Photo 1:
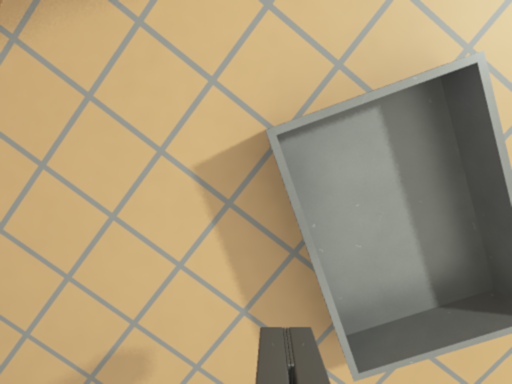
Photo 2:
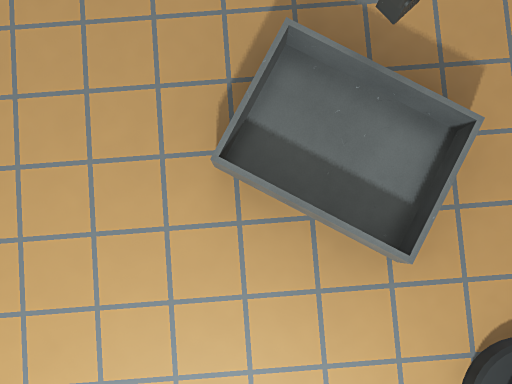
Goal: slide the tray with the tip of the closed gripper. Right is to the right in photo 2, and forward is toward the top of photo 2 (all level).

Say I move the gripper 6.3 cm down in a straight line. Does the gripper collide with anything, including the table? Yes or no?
No
